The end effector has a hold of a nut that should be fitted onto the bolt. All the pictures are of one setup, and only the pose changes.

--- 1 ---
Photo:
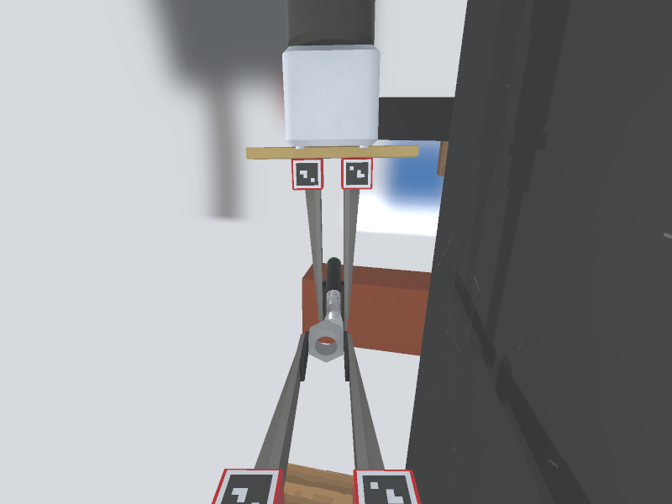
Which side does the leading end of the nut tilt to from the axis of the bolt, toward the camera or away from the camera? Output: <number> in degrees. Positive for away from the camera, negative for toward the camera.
-3
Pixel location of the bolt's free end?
(333, 327)

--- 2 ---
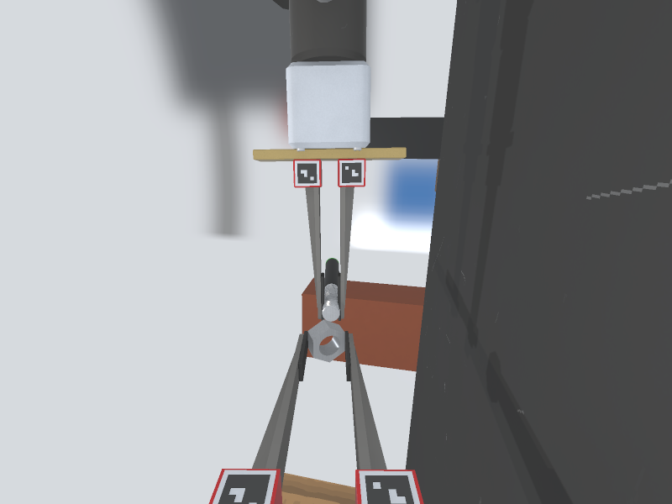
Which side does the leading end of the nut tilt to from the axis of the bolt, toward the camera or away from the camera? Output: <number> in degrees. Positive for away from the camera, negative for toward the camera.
-4
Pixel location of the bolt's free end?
(330, 313)

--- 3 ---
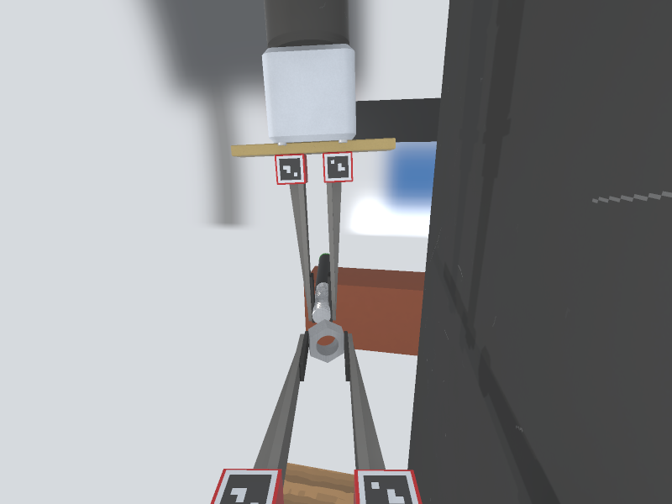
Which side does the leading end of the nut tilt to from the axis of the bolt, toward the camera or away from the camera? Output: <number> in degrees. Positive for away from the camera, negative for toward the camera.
1
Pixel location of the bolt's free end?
(321, 316)

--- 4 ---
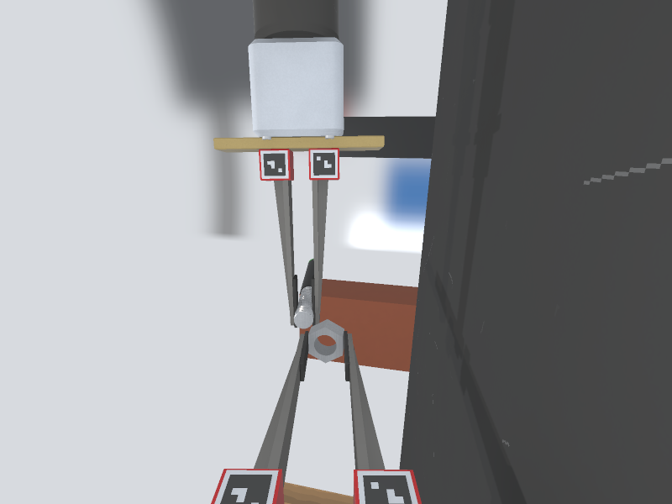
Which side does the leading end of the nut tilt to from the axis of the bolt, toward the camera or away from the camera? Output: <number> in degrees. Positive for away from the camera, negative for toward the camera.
-1
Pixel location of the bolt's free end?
(303, 320)
